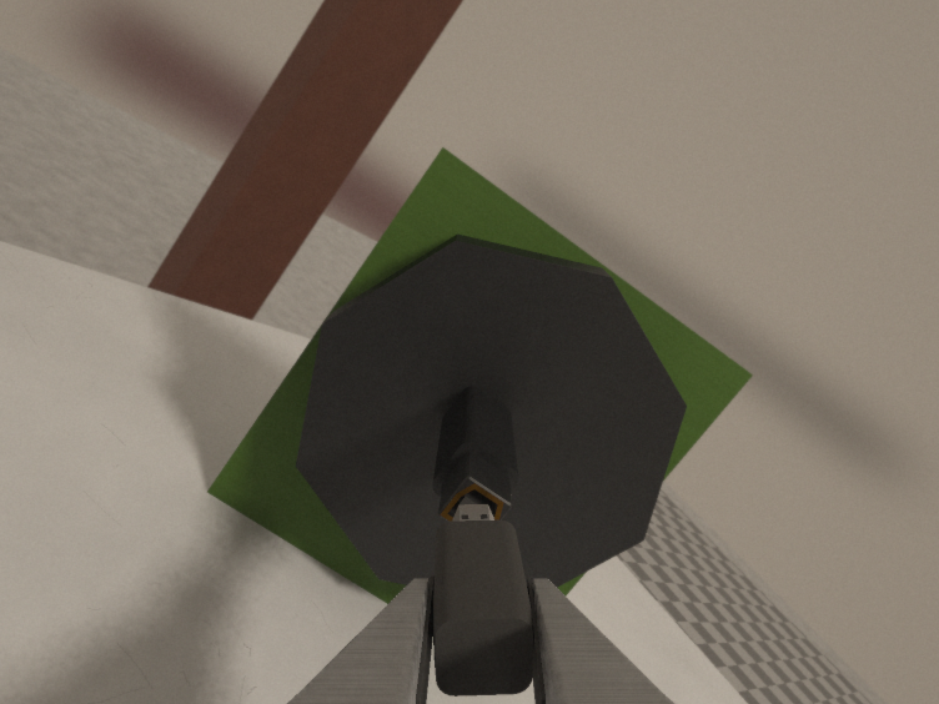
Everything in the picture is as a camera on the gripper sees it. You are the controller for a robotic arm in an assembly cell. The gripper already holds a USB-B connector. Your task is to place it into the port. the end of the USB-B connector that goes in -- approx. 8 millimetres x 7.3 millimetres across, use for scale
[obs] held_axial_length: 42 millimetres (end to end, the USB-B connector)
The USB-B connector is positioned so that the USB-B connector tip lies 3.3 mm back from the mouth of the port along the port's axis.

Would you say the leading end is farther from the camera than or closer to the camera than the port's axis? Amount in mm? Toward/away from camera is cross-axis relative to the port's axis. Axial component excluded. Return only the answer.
0.5 mm farther
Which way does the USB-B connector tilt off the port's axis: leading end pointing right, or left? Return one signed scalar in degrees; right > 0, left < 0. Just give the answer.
-3
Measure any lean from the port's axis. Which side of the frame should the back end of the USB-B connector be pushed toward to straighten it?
Left
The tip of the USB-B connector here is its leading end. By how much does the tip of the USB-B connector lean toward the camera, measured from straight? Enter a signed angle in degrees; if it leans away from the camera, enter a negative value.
-2°
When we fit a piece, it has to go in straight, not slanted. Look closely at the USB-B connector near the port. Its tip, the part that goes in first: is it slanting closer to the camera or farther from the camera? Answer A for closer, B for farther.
B
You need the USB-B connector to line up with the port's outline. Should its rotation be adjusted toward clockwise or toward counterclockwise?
It should be adjusted toward clockwise.
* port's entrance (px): [475, 510]
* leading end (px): [473, 521]
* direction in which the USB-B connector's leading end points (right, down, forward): [-0.05, -0.20, 0.98]
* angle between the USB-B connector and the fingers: 4 deg
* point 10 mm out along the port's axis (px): [474, 536]
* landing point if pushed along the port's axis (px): [473, 513]
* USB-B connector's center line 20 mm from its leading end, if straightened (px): [472, 579]
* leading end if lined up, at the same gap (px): [475, 518]
